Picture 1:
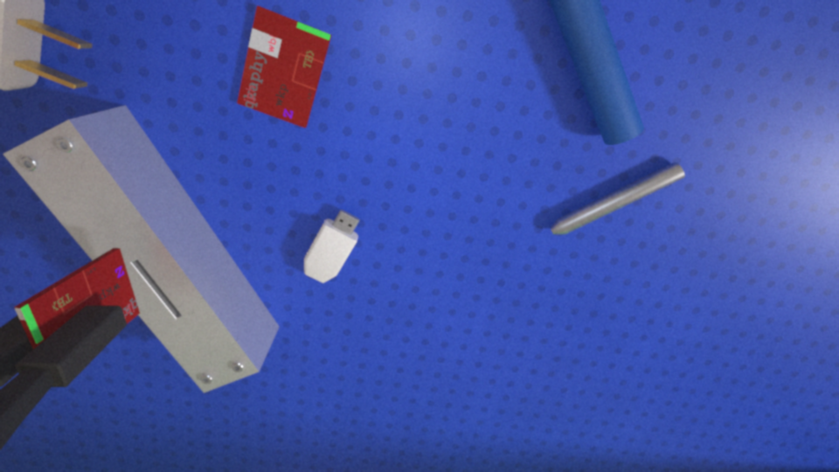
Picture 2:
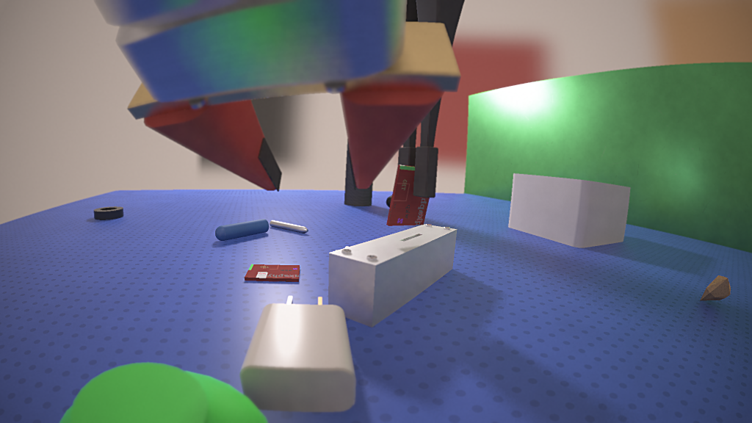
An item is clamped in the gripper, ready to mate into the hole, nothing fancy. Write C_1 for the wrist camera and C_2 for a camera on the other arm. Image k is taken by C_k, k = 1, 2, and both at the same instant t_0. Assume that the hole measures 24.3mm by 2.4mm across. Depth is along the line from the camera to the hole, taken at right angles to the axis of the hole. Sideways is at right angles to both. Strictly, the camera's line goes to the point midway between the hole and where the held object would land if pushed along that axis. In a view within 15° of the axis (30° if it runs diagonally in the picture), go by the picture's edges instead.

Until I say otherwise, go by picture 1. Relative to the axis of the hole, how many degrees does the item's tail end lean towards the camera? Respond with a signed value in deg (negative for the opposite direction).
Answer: -9
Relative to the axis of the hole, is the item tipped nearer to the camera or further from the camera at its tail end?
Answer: Further
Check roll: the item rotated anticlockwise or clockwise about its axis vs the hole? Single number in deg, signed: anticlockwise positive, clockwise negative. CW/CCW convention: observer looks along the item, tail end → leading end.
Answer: -25
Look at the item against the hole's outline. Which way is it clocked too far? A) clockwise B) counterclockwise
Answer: A
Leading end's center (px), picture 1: (127, 281)
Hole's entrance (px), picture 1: (157, 290)
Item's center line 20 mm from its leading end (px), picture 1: (74, 318)
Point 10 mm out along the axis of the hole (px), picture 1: (141, 306)
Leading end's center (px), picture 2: (405, 224)
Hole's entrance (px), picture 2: (412, 237)
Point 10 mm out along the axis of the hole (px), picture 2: (413, 219)
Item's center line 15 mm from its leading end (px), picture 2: (411, 198)
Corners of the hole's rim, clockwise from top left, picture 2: (400, 240), (419, 233), (423, 234), (404, 241)
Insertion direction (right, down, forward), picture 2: [-0.06, 0.99, 0.14]
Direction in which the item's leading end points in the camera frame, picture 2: [-0.17, 0.95, 0.27]
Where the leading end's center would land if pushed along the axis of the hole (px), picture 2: (404, 239)
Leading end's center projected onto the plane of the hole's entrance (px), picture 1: (141, 269)
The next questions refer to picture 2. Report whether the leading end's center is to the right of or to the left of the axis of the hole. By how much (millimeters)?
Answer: 4 mm left
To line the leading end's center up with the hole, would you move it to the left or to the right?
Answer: Right
